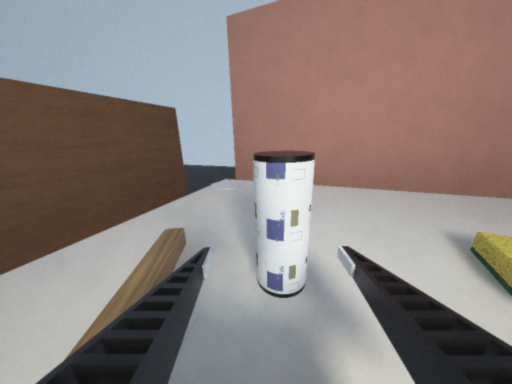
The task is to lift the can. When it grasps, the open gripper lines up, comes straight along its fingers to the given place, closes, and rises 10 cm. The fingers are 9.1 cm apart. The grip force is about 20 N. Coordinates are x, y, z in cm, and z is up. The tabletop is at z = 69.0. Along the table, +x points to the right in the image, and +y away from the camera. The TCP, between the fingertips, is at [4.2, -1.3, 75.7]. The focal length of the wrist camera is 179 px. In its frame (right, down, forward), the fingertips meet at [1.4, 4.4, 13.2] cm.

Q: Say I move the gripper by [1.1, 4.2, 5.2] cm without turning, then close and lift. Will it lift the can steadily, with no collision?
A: Yes.

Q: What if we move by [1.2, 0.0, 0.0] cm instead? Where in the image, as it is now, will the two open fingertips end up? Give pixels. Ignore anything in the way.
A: [230, 251] and [354, 250]

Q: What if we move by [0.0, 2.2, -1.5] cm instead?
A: [221, 251] and [324, 250]

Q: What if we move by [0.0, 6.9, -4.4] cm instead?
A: [230, 247] and [307, 246]

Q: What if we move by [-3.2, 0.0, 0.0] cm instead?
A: [170, 253] and [293, 252]

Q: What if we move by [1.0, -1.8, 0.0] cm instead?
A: [223, 269] and [366, 268]

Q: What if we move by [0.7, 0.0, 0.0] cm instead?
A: [223, 252] and [347, 250]

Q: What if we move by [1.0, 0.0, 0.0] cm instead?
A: [226, 252] and [350, 250]

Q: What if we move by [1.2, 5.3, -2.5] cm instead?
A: [238, 241] and [324, 240]
